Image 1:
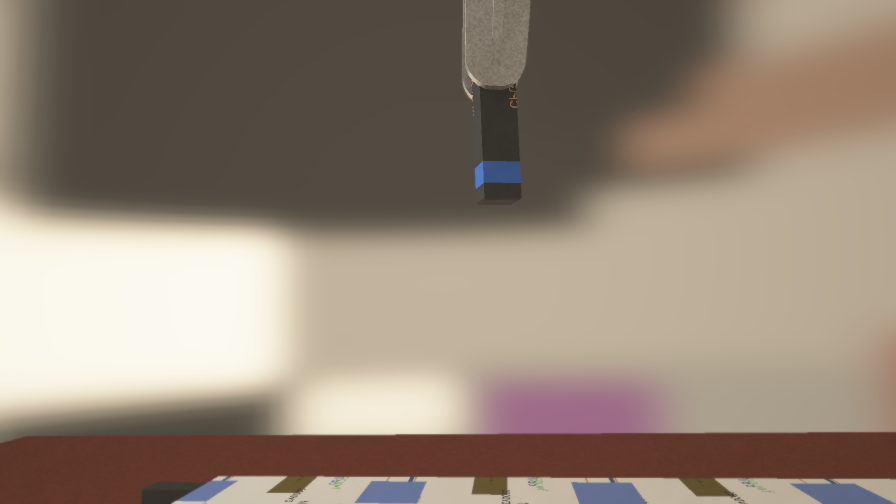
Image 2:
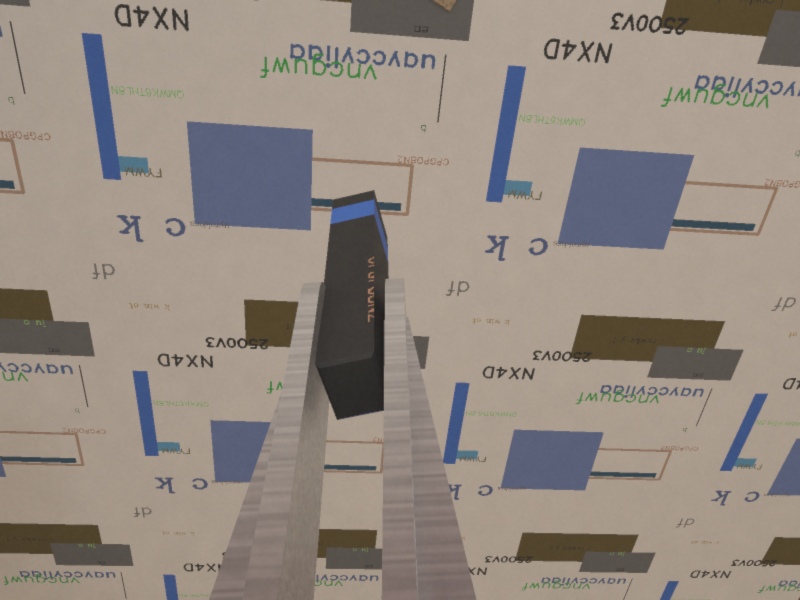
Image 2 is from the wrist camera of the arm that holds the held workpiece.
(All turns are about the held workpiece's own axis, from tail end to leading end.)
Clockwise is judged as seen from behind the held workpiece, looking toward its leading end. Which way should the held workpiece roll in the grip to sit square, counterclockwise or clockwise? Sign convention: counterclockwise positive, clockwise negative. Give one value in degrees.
-10
